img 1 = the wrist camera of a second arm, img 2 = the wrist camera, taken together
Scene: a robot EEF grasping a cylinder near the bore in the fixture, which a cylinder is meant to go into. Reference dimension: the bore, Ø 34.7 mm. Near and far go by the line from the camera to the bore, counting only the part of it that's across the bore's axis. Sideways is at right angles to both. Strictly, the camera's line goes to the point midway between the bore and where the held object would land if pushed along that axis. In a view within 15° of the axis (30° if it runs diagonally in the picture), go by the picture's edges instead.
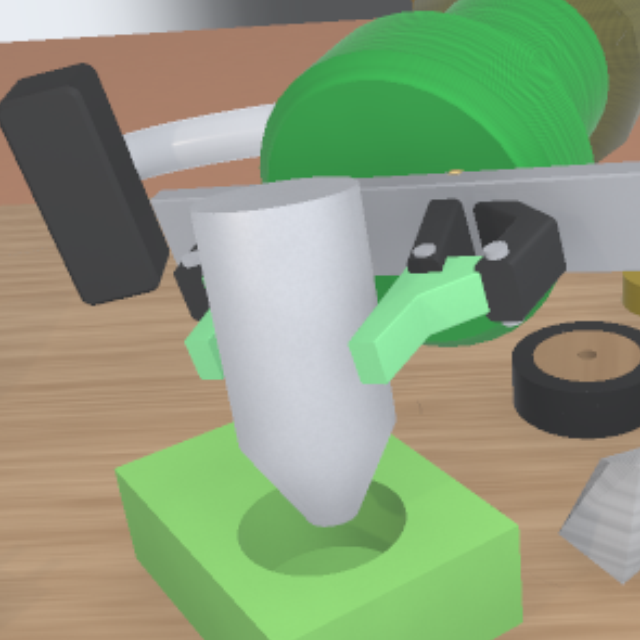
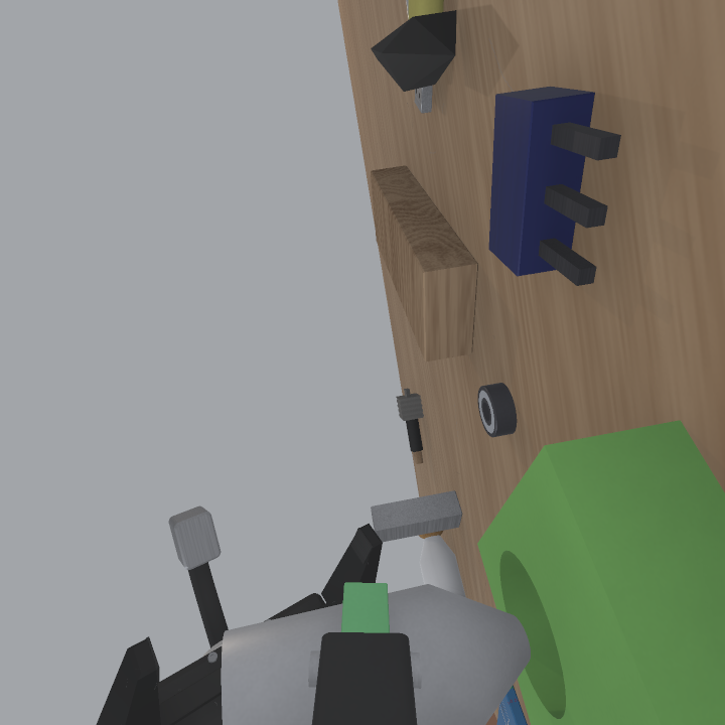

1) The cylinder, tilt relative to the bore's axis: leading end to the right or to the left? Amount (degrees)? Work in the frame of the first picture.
right, 2 degrees
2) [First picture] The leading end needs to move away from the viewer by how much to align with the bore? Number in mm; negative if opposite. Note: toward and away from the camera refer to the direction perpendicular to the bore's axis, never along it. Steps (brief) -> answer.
The first picture: leading end at [333, 515], bore at [322, 522]
The second picture: leading end at [518, 638], bore at [528, 628]
Let g be the gap along the axis, d the offset away from the first picture's camera, and s the offset to the right in the first picture
s ≈ 2.4 mm
In the first picture it looks 1.1 mm out along the axis: 0.81 g + 0.58 d = 1.1
In the second picture it looks 2.9 mm out along the axis: 0.97 g - 0.23 d + 0.11 s = 2.9
Solving: g = 2.4 mm, d = -1.4 mm
Answer: 1.4
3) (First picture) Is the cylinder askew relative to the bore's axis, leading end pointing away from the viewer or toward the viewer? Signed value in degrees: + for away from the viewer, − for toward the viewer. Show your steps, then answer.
If it were straight, the cylinder would be seen about 55° from end-on
It's seen about 66° from end-on
Its tail end leans 66 - 55 = 11° away from the viewer, so its leading end points toward the viewer
Answer: -11
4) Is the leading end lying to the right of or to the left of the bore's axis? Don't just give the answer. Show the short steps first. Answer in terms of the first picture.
Leading end at [333, 515], bore at [322, 522]
Gap along the axis ≈ 2.4 mm
Pushed straight in, it lands at [334, 524]
Its miss has a component of 11.8 px to the right
Scale that way ≈ 4.92 px/mm
Offset = 11.8 / 4.92 = 2.4 mm
Answer: right
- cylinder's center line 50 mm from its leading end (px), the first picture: [289, 277]
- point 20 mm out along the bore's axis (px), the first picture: [310, 440]
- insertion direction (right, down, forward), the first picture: [0.06, 0.87, 0.49]
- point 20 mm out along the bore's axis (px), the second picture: [445, 645]
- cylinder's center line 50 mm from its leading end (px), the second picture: [309, 695]
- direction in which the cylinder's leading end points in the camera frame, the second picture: [0.97, -0.11, 0.23]
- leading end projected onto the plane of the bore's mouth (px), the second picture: [527, 636]
